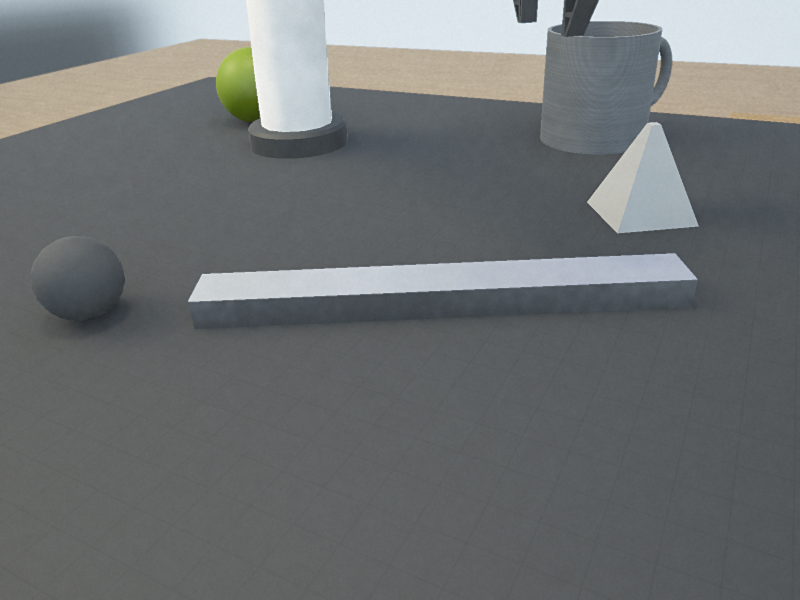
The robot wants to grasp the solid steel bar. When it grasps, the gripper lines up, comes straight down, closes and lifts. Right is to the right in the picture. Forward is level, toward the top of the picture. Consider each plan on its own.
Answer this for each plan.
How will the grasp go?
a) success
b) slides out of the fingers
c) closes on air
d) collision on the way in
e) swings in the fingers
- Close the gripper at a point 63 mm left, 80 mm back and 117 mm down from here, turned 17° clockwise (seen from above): a
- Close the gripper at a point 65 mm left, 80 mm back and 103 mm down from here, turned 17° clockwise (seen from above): c
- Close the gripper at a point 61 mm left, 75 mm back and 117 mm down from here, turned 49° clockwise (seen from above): d
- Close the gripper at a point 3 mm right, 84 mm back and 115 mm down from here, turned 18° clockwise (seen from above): e
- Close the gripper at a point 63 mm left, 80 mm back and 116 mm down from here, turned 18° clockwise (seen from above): a
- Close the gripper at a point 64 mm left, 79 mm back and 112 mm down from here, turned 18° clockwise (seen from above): a
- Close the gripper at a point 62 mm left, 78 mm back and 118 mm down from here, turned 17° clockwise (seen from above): a
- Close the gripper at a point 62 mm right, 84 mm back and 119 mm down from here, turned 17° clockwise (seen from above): e
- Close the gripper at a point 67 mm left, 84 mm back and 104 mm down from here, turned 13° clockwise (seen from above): c
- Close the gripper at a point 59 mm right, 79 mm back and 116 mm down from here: e
